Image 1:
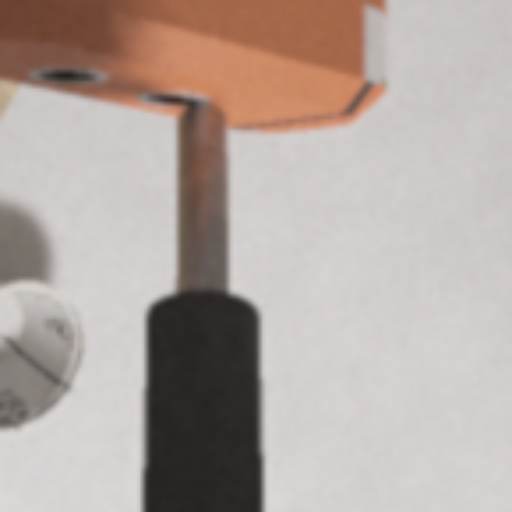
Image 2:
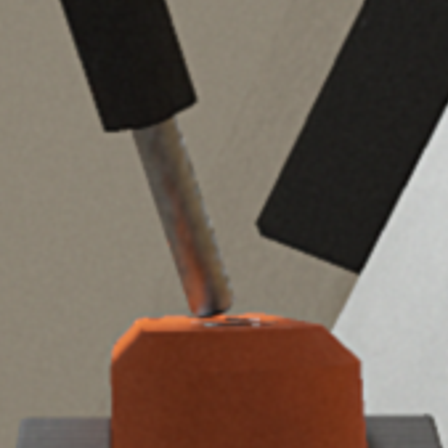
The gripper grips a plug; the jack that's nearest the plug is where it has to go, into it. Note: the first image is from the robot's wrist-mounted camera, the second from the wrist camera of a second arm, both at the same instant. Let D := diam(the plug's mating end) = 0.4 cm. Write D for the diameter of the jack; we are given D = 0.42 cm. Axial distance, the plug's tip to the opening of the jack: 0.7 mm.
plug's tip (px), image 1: (202, 112)
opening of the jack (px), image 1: (172, 99)
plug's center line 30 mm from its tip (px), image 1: (203, 472)
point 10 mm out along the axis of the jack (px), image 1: (170, 226)
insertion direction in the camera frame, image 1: [0.03, -0.98, 0.18]
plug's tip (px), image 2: (215, 311)
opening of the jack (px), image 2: (225, 320)
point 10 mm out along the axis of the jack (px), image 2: (219, 200)
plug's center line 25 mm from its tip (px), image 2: (124, 35)
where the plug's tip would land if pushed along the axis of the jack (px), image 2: (215, 319)
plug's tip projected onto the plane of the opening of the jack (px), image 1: (202, 104)
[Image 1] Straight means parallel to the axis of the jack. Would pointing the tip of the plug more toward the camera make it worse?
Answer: No
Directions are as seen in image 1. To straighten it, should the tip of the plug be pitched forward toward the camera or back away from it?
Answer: The tip should be pitched forward toward the camera.
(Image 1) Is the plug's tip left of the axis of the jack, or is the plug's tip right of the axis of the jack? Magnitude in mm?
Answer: right, 2.3 mm
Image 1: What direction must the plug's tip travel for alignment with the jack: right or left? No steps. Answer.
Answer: left
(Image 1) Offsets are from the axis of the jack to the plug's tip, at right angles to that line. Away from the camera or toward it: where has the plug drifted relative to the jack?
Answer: Away from it
